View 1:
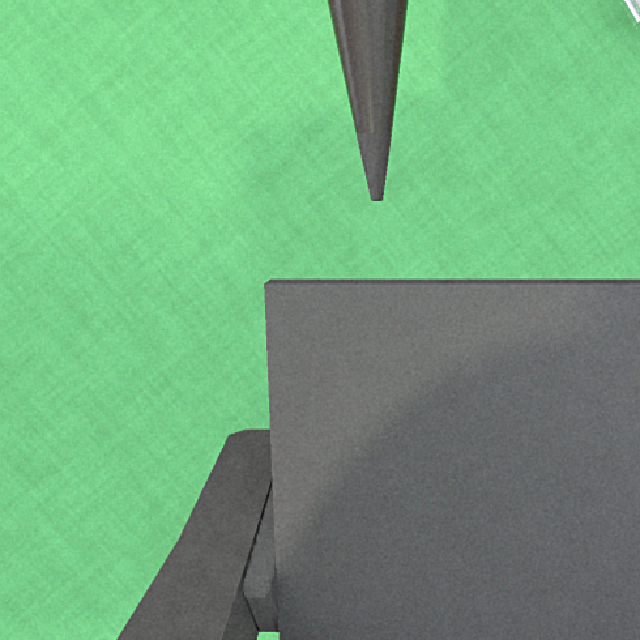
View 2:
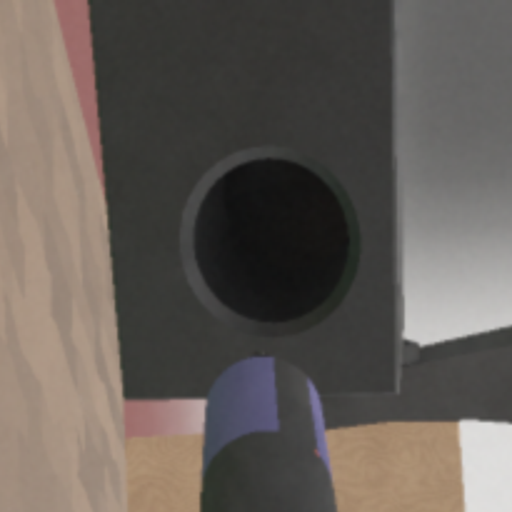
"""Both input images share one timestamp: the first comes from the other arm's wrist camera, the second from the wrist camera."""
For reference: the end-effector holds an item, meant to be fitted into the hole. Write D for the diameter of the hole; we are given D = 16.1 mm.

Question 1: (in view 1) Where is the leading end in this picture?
(377, 200)
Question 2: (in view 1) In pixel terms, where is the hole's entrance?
(478, 288)
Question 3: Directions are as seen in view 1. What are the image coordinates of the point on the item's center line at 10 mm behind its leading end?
(371, 82)
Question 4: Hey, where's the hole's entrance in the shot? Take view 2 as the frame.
(269, 244)
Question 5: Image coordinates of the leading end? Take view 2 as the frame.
(259, 355)
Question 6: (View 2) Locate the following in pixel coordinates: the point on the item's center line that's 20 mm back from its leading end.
(262, 408)
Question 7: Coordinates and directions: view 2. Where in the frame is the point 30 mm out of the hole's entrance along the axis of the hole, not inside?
(240, 308)
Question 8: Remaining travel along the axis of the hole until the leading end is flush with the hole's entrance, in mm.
8 mm
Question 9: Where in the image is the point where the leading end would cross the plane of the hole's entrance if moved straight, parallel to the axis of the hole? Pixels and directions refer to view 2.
(266, 337)
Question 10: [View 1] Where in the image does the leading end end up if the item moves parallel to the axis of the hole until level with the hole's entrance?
(379, 289)
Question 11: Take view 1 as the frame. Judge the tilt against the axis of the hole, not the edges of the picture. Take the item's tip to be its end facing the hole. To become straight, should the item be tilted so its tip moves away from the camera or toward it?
It should be tilted so its tip moves toward the camera.
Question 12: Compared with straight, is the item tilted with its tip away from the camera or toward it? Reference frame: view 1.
It's tilted with its tip away from the camera.
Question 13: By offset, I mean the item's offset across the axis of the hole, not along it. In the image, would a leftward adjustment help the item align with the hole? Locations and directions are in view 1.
No
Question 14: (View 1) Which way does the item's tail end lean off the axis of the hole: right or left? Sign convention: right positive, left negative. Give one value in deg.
-1
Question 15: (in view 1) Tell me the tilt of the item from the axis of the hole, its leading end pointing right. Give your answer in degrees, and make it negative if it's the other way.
+1
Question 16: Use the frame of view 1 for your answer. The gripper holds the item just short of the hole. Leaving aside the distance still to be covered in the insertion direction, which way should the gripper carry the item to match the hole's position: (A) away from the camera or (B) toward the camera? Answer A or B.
B
